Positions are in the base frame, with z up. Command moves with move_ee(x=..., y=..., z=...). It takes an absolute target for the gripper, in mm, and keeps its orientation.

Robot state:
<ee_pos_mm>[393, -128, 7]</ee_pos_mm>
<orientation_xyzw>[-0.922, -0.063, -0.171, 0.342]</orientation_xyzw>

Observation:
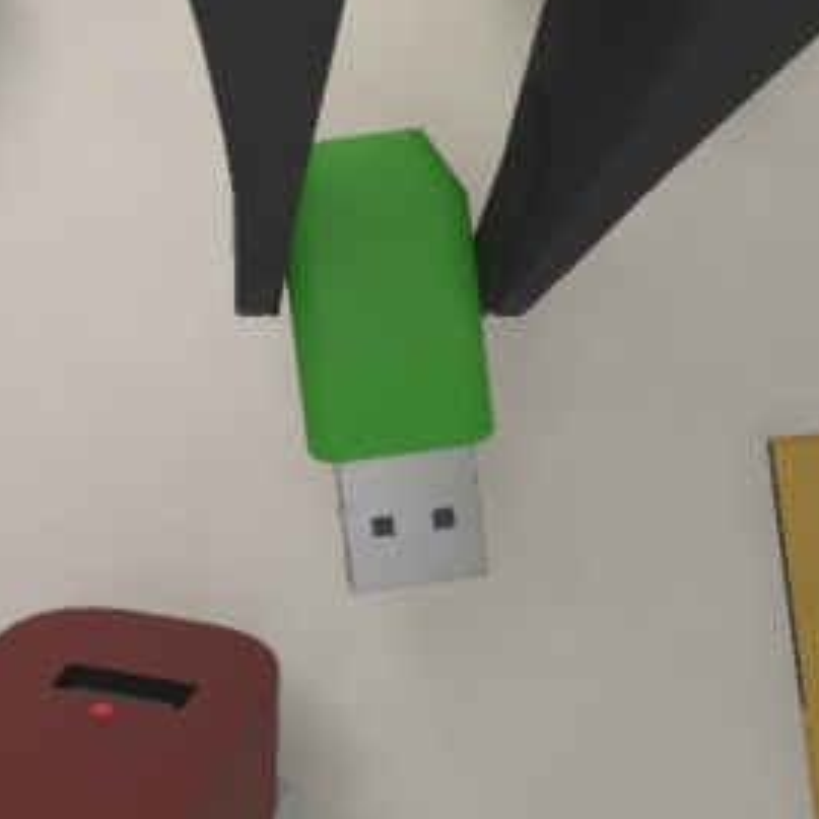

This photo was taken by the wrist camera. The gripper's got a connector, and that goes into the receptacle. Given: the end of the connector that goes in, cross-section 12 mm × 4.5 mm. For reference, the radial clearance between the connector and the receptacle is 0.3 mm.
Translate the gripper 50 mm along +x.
move_ee(x=443, y=-128, z=7)
